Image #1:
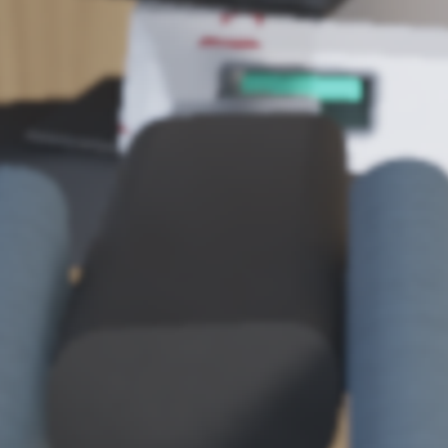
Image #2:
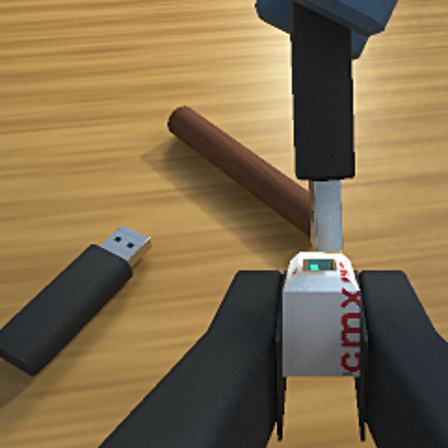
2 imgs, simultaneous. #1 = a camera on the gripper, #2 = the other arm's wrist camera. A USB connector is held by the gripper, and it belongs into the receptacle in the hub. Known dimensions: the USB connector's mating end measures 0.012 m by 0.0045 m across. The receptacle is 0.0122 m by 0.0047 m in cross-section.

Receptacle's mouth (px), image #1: (299, 100)
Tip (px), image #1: (246, 125)
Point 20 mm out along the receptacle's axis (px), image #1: (290, 184)
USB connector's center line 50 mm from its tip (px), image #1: (199, 379)
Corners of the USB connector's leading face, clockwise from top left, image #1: (170, 99), (321, 95), (321, 151), (171, 155)
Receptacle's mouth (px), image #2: (319, 264)
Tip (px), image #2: (326, 246)
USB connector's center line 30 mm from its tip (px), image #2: (320, 73)
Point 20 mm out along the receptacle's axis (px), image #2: (319, 154)
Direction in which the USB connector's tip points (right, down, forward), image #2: [0.03, 0.99, 0.10]
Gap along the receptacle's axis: 3.8 mm
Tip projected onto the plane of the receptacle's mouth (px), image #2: (326, 268)
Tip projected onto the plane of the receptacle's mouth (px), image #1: (249, 110)
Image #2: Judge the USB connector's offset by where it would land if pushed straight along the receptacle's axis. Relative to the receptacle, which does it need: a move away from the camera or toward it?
away
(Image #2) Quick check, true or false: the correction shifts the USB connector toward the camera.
False
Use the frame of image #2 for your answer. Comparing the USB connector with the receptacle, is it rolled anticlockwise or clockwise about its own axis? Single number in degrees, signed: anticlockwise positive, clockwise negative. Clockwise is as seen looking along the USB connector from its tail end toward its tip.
+5
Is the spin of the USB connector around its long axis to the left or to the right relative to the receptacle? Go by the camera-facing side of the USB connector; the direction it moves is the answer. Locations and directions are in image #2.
Right
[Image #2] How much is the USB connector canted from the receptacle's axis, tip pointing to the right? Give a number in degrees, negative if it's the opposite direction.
+2
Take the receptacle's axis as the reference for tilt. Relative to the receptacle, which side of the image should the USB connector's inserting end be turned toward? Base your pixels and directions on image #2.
Left
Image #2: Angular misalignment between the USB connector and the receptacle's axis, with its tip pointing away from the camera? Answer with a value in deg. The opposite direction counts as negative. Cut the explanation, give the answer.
0
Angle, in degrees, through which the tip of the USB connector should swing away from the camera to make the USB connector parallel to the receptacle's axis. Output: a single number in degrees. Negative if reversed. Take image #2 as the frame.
0
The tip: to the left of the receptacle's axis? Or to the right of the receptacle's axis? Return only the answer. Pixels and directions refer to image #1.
Left
